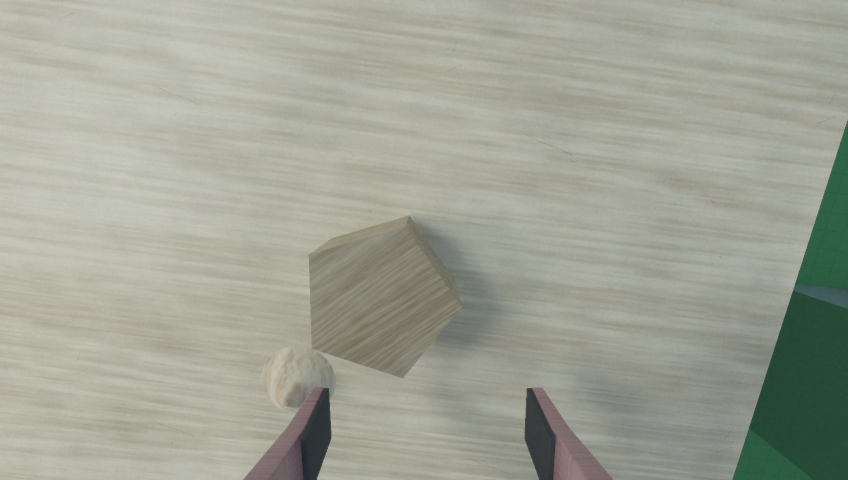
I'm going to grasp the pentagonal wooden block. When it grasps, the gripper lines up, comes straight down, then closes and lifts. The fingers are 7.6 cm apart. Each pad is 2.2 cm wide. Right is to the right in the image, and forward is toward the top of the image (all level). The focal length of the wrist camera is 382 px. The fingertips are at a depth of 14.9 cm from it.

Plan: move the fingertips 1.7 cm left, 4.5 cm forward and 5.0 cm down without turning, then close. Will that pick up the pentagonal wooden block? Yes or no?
Yes

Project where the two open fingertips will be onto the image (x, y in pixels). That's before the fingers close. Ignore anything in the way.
(316, 269) and (468, 269)

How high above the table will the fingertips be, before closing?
1.3 cm

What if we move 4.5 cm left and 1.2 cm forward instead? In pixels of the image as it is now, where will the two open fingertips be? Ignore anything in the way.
(213, 385) and (409, 385)

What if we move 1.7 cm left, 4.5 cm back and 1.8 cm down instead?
(306, 477) and (472, 477)

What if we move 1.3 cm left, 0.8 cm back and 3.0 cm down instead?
(318, 389) and (479, 389)

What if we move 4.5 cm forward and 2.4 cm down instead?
(339, 284) and (516, 284)
